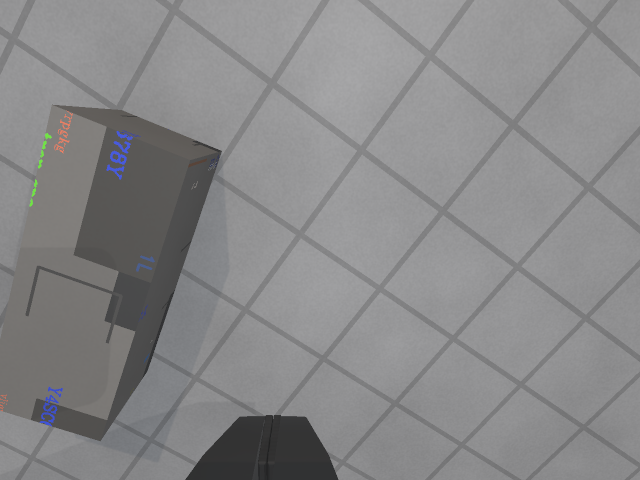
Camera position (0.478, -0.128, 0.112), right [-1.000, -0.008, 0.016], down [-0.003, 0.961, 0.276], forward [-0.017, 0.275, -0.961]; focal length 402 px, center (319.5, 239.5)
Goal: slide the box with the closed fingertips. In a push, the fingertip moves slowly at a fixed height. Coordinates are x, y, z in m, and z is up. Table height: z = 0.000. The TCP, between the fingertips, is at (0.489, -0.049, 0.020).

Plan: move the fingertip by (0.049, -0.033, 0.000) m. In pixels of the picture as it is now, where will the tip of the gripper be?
(73, 316)

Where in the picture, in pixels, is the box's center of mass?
(111, 270)

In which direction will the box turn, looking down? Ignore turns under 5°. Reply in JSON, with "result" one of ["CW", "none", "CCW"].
{"result": "CW"}

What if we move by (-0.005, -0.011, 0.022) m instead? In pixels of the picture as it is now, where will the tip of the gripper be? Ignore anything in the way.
(284, 455)

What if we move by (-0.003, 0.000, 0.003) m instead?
(284, 432)

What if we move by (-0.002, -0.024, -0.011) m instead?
(283, 327)
